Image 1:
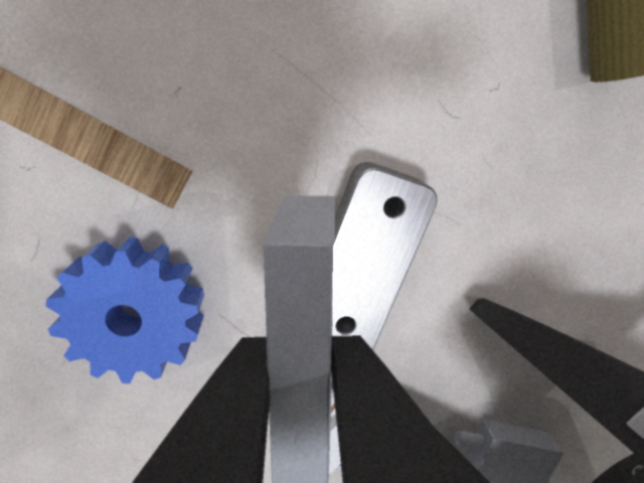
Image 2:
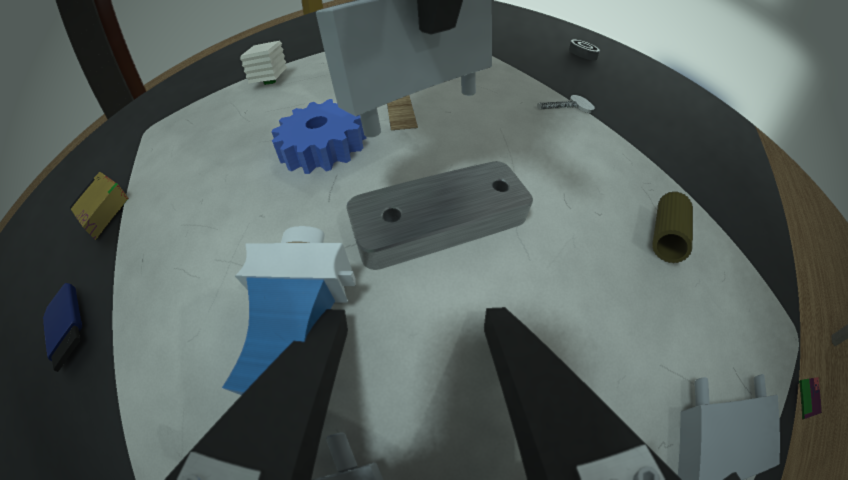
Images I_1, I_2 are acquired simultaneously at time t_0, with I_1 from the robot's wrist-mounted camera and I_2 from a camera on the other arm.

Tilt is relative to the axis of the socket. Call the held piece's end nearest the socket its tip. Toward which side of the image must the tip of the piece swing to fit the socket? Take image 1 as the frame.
Left
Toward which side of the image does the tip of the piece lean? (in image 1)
Right
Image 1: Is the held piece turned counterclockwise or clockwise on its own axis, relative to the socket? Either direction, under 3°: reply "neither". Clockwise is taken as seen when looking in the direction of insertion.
Counterclockwise
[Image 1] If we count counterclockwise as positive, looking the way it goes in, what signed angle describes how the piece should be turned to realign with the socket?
-19.1°
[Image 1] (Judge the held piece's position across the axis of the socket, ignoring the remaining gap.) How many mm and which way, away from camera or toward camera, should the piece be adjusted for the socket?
12 mm away from the camera.
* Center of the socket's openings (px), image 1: (369, 268)
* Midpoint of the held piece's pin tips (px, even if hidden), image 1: (313, 289)
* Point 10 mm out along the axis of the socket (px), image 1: (374, 280)
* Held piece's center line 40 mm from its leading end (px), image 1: (301, 375)
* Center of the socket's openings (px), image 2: (449, 198)
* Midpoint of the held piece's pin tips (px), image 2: (425, 110)
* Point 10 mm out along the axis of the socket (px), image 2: (451, 180)
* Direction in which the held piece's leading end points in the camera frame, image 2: [0.09, 0.66, 0.75]
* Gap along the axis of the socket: 27 mm
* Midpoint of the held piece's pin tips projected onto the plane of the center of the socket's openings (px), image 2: (424, 164)
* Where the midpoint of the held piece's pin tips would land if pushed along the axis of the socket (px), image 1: (307, 255)
